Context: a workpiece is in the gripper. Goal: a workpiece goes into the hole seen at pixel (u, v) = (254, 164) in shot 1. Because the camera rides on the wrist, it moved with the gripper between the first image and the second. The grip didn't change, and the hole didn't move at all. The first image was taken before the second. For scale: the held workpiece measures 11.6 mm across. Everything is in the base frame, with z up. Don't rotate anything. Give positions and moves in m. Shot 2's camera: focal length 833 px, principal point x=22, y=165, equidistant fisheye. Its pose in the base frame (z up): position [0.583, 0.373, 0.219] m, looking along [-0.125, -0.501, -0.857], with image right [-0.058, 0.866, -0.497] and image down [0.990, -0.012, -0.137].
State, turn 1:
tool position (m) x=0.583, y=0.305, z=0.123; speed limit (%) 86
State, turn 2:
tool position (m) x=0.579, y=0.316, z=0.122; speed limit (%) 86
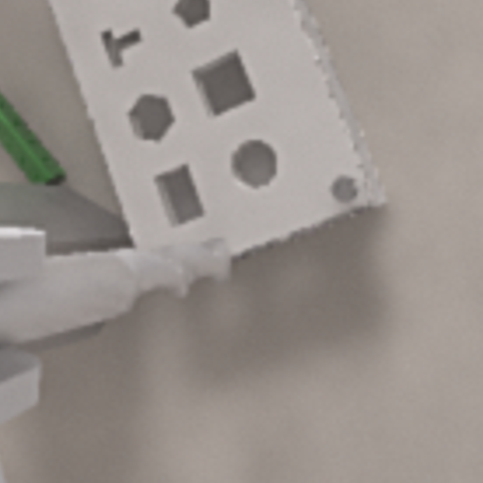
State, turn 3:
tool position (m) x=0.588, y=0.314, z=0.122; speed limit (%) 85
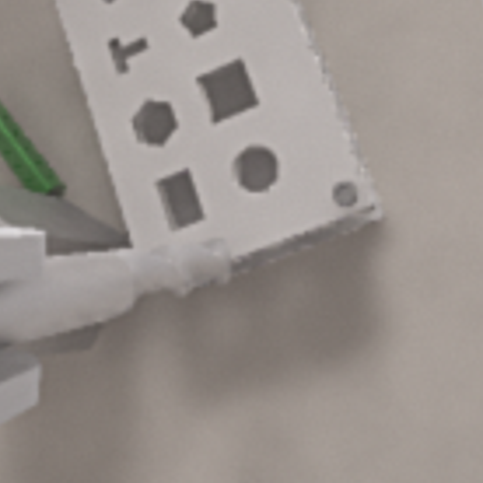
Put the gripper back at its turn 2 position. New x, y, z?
x=0.579, y=0.316, z=0.122
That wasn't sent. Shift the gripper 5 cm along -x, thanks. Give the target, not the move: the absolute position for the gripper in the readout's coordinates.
x=0.538, y=0.314, z=0.122
